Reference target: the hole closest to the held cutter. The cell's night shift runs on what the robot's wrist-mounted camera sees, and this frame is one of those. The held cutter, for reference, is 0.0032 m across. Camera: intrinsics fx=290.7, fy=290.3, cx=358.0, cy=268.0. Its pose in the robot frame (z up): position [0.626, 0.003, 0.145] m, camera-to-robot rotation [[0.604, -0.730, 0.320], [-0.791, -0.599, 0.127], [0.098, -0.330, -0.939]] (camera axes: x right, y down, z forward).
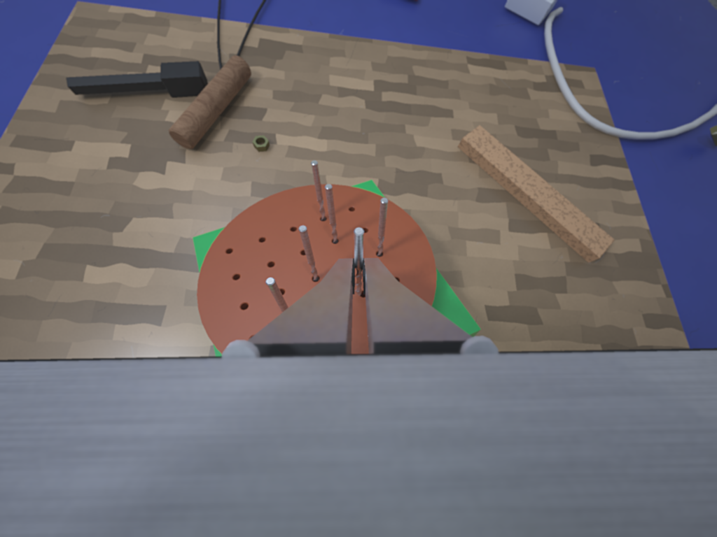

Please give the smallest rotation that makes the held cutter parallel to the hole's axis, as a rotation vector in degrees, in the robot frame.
[-4, 4, 0]

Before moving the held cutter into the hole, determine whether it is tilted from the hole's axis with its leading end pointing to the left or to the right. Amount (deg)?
1° left

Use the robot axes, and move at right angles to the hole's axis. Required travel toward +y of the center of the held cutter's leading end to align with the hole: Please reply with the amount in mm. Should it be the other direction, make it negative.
-1.2

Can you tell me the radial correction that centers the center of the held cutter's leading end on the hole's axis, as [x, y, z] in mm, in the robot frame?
[2.5, -1.2, 0.0]

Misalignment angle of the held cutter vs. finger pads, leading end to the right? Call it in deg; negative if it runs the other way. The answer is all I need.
-1

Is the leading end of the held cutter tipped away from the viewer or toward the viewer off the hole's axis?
away

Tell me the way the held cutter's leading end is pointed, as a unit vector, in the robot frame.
[-0.06, -0.16, -0.99]
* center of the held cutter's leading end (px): [358, 293]
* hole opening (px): [363, 293]
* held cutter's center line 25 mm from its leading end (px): [358, 268]
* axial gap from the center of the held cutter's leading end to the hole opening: 3.1 mm
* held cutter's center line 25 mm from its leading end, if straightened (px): [357, 263]
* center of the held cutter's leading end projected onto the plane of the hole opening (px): [358, 296]
